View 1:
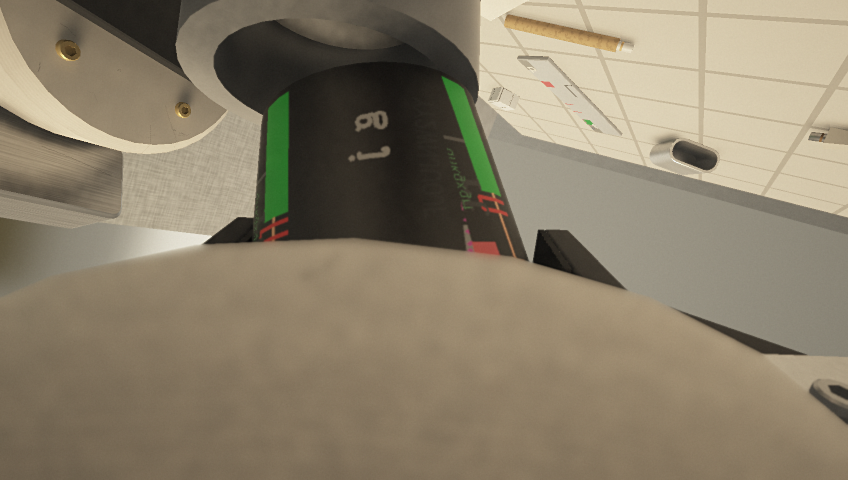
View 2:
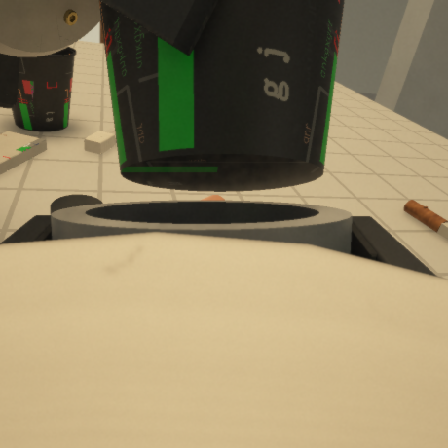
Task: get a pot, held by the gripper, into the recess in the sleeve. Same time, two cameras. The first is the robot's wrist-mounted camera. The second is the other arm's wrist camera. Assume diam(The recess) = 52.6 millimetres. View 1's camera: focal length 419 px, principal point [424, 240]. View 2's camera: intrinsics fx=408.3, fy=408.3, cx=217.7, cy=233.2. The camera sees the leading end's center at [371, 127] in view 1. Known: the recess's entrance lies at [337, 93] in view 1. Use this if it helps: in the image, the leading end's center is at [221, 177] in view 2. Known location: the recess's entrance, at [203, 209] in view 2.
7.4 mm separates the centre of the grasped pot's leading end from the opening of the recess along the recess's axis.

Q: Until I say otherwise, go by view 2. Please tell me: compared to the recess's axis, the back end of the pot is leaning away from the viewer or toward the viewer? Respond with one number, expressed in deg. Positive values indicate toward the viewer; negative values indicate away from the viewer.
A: -11
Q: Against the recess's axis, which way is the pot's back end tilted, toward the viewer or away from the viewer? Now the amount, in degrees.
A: 11° away
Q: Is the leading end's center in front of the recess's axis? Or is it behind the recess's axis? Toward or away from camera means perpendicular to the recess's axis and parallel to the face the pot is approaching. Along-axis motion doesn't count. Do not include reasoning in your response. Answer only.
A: behind
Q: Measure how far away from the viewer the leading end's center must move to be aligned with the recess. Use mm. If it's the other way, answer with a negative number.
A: -7.2
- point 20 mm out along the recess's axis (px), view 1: [331, 175]
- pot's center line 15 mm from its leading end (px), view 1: [379, 187]
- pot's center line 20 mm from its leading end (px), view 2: [221, 97]
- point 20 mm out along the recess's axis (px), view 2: [203, 121]
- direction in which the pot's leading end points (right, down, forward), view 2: [0.00, 1.00, -0.04]
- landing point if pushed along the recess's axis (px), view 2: [221, 207]
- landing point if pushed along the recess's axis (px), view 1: [373, 98]
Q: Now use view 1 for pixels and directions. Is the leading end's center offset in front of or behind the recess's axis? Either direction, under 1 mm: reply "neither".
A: neither
